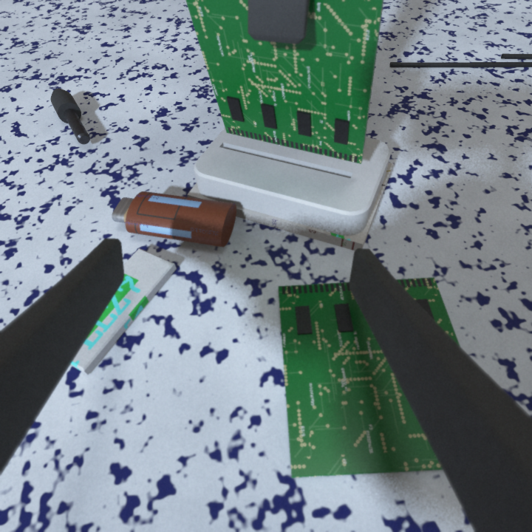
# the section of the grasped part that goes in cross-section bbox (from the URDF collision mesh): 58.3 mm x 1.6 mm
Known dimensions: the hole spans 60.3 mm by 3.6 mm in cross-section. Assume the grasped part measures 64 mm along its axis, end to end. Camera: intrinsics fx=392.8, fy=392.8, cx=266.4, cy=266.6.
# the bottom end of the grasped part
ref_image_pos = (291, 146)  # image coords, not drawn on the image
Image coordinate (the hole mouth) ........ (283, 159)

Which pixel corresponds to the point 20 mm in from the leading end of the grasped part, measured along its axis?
(287, 108)

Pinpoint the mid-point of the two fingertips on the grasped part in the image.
(280, 35)

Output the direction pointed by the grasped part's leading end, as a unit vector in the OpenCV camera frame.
[0.13, 0.42, 0.90]

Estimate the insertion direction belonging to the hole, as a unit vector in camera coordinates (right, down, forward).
[0.04, 0.61, 0.79]

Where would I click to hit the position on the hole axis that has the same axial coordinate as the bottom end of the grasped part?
(283, 141)

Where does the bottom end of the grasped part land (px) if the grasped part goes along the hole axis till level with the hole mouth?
(291, 164)

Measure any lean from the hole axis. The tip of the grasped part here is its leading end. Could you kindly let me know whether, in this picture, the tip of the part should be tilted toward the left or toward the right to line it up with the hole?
The tip should be tilted toward the left.

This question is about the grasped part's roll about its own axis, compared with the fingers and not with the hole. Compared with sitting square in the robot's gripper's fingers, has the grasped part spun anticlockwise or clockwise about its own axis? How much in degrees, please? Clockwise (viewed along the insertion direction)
14.1° clockwise

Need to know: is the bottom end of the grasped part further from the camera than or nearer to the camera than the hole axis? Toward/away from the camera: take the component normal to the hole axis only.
nearer

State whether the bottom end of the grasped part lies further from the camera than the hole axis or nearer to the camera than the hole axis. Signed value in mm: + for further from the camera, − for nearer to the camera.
-3.5

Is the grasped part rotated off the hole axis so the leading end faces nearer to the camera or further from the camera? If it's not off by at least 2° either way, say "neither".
further

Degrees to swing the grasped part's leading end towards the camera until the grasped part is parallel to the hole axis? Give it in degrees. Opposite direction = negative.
12.8
